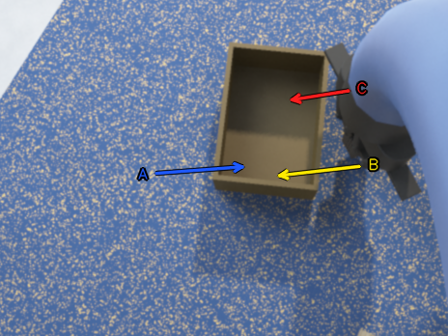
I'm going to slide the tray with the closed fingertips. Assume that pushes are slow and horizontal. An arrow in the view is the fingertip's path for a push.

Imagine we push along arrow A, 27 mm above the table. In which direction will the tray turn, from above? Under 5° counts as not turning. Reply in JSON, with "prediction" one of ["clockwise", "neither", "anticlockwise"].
{"prediction": "anticlockwise"}
